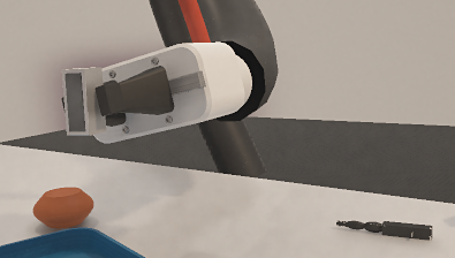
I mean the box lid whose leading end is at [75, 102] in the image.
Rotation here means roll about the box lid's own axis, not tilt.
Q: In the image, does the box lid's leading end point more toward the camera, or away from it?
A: toward
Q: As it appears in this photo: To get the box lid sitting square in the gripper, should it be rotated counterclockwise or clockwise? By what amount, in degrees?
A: counterclockwise, 12°
